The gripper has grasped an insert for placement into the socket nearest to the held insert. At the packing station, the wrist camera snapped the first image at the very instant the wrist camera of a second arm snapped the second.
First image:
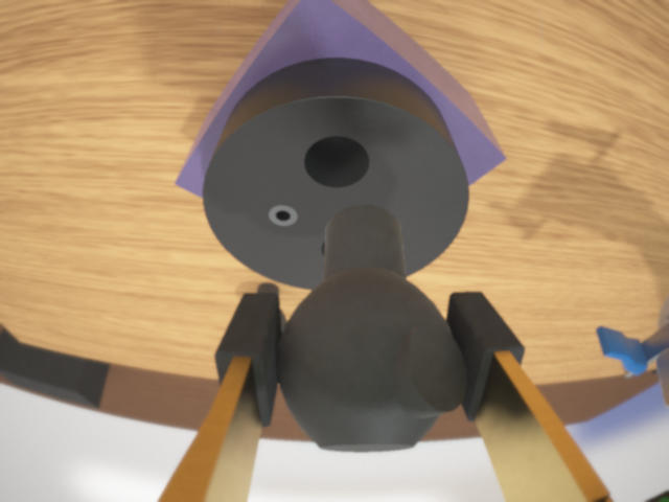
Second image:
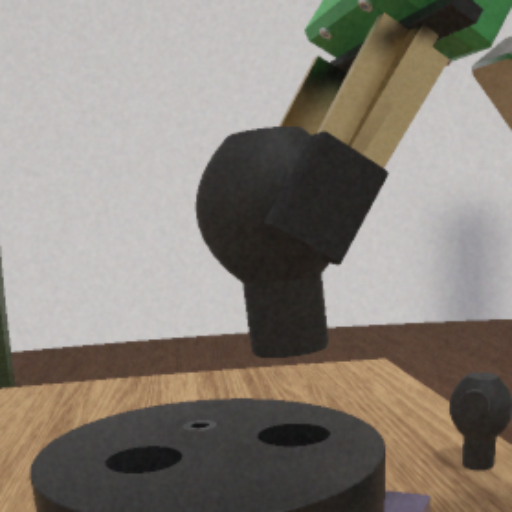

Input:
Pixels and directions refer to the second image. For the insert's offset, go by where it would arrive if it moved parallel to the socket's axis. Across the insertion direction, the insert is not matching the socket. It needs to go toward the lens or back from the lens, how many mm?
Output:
Back from the lens, 8.9 mm.
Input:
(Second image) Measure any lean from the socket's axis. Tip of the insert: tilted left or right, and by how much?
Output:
Right by 4°
